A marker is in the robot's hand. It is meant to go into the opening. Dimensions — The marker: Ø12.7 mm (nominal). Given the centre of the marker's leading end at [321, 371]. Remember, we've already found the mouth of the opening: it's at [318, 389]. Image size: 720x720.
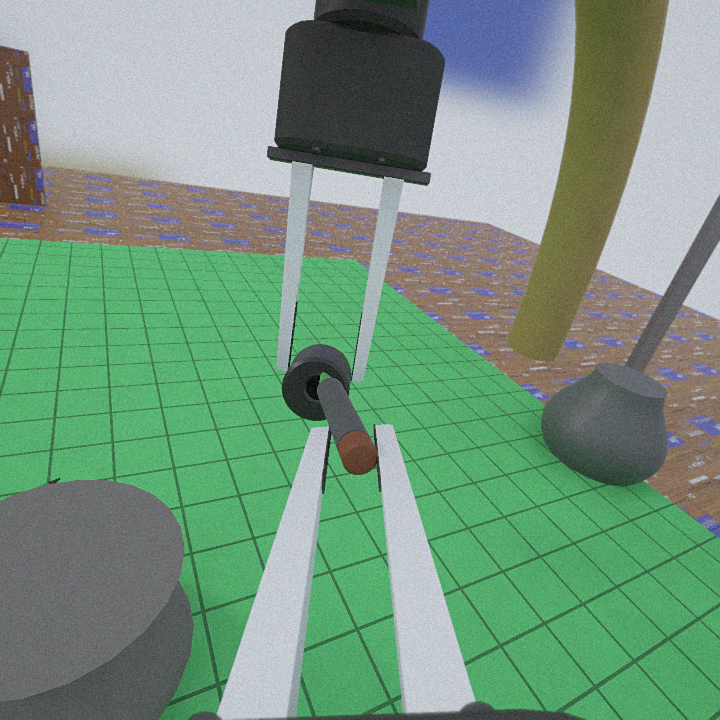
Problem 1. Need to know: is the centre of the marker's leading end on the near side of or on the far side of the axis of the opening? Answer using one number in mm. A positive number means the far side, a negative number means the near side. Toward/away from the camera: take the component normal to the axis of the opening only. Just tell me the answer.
-11

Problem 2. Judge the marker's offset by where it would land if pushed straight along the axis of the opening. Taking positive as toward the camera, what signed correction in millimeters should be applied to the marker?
-11 mm

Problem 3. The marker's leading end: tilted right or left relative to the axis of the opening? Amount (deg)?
12 deg left

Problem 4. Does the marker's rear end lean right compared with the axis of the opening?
yes

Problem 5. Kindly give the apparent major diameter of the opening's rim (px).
25

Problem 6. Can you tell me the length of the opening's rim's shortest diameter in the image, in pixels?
23

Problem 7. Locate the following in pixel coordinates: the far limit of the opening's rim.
[314, 400]

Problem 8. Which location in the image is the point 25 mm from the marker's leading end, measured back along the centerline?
[328, 386]

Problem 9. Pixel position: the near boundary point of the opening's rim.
[321, 378]

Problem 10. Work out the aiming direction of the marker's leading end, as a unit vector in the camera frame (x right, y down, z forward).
[-0.21, -0.27, 0.94]

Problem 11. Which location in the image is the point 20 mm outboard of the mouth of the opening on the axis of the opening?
[313, 402]

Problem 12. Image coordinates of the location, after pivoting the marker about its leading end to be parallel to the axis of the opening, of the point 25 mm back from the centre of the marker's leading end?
[316, 386]

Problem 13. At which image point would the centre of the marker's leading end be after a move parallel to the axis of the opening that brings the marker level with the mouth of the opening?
[322, 370]
